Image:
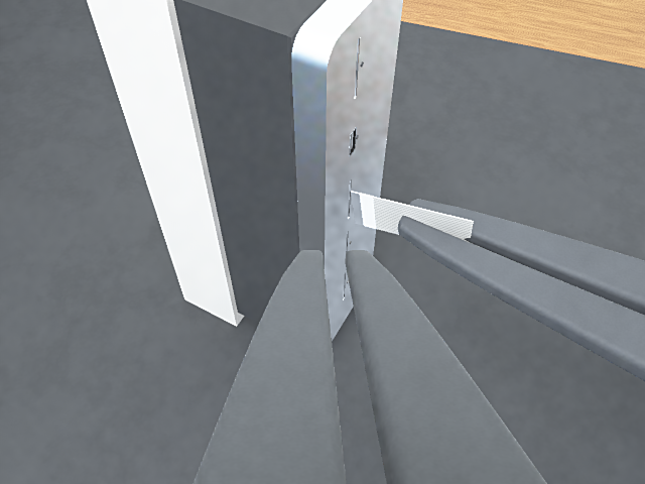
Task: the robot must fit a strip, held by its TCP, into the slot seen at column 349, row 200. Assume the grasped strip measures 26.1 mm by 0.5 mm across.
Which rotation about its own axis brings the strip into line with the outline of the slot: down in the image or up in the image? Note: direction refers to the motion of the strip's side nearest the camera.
Up
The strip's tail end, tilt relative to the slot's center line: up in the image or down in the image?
Up
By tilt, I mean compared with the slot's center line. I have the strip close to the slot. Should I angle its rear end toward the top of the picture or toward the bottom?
Bottom
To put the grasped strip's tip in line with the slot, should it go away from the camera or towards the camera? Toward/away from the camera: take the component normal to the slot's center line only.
Away
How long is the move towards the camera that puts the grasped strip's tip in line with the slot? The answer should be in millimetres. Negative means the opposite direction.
-23.1
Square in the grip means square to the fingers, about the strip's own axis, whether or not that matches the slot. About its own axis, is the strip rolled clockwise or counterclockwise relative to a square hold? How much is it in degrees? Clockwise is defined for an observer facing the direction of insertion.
Counterclockwise, 10 degrees
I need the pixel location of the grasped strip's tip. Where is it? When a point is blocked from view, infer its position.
[353, 207]
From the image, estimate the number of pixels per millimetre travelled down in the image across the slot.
2.1
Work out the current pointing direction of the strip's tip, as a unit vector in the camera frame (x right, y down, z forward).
[-0.92, -0.25, 0.29]
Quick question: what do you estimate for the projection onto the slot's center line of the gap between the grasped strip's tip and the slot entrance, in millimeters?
9.7 mm
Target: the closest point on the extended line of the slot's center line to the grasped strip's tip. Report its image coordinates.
[367, 207]
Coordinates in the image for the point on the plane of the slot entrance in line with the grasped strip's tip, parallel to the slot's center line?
[333, 199]
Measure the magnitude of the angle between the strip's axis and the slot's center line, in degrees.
8 degrees
